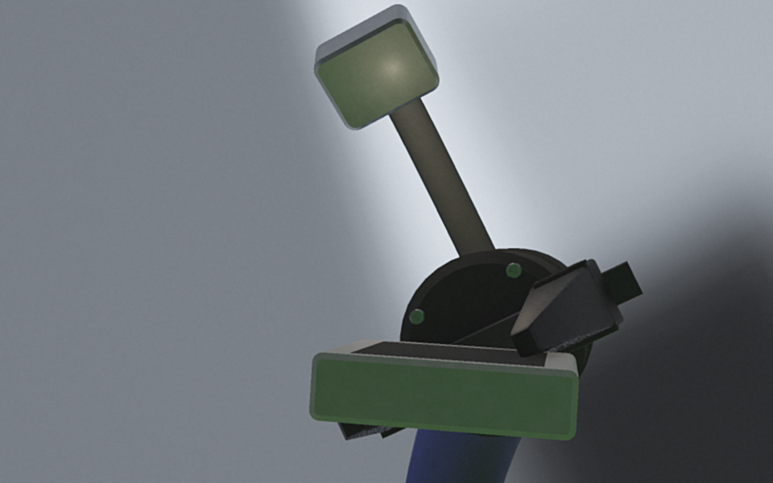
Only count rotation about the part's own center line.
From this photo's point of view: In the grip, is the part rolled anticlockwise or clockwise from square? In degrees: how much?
Clockwise, 29°

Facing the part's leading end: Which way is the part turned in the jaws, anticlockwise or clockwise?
Clockwise
